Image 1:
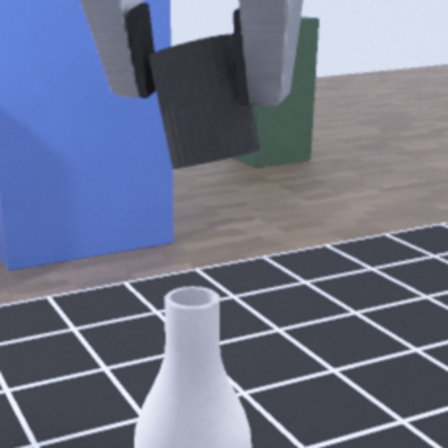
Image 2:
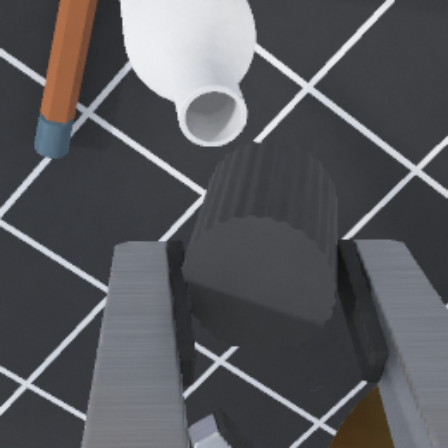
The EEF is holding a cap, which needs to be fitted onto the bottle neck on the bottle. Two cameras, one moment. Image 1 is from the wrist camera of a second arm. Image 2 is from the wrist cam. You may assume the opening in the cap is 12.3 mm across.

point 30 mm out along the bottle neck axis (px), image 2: (242, 218)
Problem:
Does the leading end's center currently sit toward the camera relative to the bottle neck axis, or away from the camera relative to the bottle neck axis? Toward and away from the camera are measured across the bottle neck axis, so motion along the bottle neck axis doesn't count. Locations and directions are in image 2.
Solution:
toward
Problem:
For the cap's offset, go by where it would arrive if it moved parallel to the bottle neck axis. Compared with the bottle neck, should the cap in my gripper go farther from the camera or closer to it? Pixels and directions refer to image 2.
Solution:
It should go farther from the camera.
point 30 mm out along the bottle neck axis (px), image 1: (192, 156)
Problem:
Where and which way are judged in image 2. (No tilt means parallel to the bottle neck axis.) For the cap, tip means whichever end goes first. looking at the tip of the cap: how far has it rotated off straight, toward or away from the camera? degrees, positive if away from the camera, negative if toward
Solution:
+10.2°
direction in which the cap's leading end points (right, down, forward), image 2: [0.21, -0.27, 0.94]
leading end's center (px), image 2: (271, 199)
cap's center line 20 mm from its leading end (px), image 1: (195, 55)
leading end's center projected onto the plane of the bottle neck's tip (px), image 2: (238, 104)
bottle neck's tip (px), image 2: (213, 117)
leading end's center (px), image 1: (216, 159)
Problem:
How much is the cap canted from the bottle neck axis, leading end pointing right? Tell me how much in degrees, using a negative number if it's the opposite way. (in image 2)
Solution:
12.9
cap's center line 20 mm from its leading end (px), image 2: (258, 277)
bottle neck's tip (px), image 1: (192, 297)
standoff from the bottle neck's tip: 29.2 mm
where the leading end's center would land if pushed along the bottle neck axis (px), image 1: (214, 296)
